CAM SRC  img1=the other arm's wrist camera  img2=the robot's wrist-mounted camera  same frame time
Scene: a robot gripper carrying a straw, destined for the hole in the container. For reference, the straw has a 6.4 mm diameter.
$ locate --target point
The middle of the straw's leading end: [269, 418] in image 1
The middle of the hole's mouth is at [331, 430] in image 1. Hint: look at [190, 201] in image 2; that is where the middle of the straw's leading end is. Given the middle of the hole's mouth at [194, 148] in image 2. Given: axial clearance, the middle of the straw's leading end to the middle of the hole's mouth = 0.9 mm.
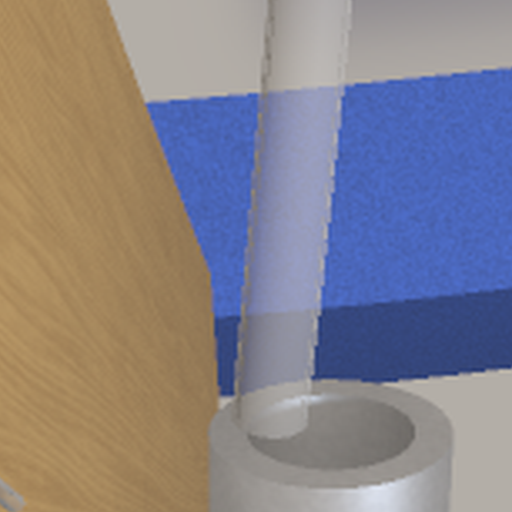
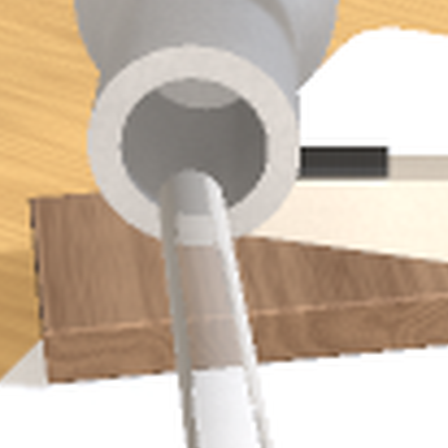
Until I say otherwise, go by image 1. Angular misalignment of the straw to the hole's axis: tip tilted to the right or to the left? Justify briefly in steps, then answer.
Tip at [269, 418]
30 mm back along its center line: [301, 94]
If it were straight, that would be at [269, 83]
The difference has a component of 32.3 px to the right
At about 12.7 px/mm, that's 32.3 / 12.7 = 2.5 mm
Its tail end leans asin(2.5 / 30) = 5° that way, so its tip points to the left
Answer: left
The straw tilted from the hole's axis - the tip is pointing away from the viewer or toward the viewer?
away
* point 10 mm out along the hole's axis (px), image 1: [332, 325]
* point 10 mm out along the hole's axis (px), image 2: [191, 188]
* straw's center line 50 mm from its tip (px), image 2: [223, 405]
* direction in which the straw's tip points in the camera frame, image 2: [-0.13, -0.45, 0.88]
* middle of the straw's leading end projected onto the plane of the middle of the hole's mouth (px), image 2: [190, 197]
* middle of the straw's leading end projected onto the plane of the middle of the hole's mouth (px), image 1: [269, 427]
